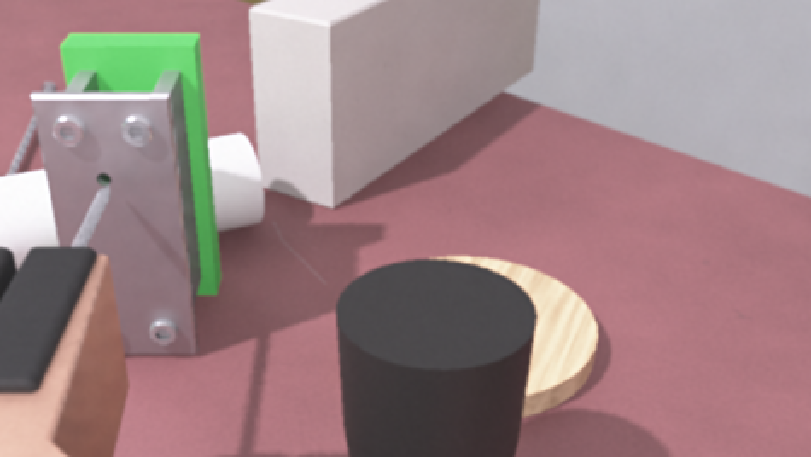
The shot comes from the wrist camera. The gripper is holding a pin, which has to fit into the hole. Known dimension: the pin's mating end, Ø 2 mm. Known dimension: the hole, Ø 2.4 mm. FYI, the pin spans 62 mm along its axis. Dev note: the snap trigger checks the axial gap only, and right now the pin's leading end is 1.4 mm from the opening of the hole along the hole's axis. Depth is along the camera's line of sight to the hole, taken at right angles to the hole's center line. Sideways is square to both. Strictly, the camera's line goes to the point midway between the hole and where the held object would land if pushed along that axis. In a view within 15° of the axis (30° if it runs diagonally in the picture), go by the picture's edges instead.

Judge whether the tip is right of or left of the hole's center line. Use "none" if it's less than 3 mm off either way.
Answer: none

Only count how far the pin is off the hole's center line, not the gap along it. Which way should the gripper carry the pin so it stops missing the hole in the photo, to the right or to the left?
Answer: It should carry it to the left.

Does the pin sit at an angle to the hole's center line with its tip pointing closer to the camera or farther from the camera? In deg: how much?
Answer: 0°
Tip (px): [108, 185]
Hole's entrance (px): [104, 179]
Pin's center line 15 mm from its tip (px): [86, 231]
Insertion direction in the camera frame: [0.00, -0.52, 0.85]
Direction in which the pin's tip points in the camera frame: [0.00, -0.53, 0.85]
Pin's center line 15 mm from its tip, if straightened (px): [85, 231]
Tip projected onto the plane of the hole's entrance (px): [110, 182]
